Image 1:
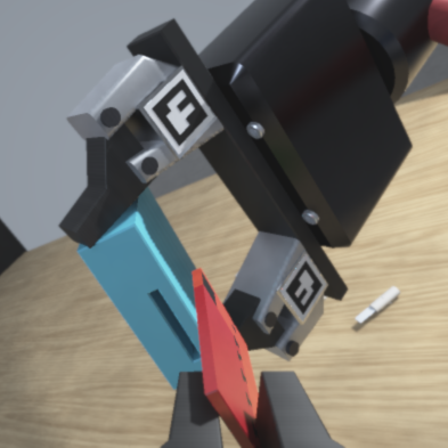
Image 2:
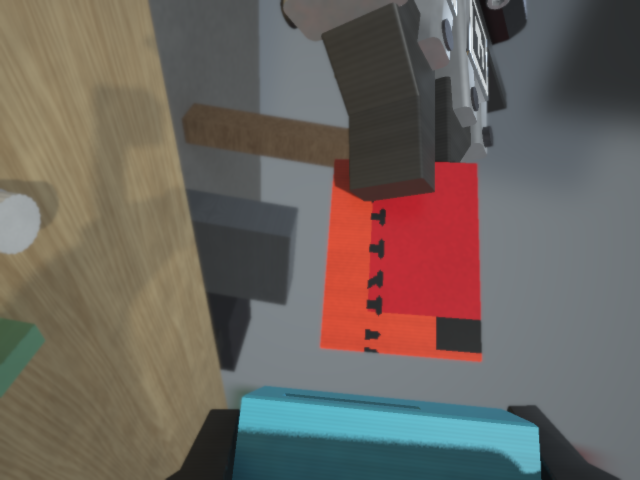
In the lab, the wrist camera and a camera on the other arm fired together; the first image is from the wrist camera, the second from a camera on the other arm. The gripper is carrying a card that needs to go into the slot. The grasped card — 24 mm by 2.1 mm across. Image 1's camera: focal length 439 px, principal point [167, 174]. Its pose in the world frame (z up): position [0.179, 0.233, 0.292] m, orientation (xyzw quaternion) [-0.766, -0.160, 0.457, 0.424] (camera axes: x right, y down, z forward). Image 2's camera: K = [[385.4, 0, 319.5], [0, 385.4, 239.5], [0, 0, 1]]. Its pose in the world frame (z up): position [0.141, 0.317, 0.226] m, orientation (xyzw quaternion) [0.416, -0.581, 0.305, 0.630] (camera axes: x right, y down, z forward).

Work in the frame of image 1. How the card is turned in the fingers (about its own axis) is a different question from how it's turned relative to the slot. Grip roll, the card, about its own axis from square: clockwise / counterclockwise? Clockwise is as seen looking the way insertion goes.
counterclockwise
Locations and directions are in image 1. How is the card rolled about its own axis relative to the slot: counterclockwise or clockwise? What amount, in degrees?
0°
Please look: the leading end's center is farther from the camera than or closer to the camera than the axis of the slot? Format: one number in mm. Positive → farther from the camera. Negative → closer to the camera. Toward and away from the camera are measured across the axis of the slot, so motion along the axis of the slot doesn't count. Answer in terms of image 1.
-11.8
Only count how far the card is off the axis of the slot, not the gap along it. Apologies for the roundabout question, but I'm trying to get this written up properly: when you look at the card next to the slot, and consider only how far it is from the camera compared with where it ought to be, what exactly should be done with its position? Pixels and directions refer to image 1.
Move it farther from the camera
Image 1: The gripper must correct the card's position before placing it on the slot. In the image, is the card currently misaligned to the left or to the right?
To the right
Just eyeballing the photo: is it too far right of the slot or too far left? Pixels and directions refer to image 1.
It's too far right.
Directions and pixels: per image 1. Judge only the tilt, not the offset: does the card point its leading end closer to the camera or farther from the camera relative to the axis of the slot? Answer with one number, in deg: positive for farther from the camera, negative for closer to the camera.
0
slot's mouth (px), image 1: [176, 327]
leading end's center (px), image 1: [220, 309]
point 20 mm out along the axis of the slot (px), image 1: [179, 392]
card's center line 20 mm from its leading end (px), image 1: [233, 381]
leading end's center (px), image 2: [398, 354]
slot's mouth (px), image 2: [350, 401]
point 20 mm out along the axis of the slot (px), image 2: [356, 292]
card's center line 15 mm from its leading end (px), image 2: [401, 258]
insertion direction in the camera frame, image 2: [-0.08, 0.96, -0.25]
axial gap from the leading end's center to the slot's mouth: 9.2 mm
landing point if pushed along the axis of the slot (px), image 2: [396, 420]
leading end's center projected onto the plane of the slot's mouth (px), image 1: [215, 284]
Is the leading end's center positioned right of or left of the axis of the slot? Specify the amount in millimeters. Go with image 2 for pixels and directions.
7.6 mm right
